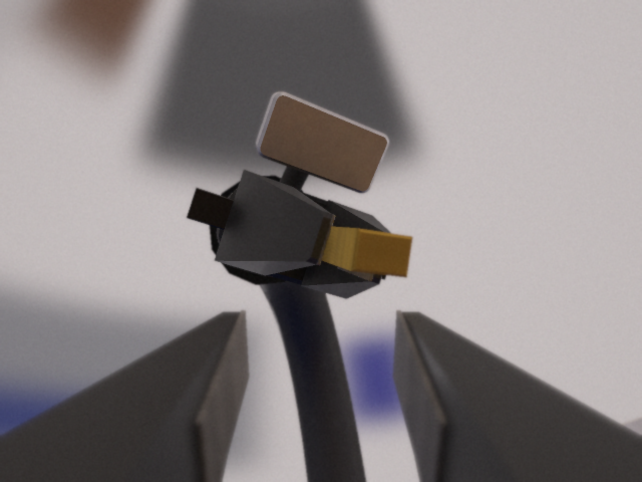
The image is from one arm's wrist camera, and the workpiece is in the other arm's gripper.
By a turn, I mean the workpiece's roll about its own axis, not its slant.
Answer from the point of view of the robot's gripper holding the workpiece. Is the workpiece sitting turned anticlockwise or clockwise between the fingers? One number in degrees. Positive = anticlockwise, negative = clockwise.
-9.9
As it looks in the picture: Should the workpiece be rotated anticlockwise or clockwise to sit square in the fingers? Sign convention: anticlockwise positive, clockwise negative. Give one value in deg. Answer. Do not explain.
-9.9
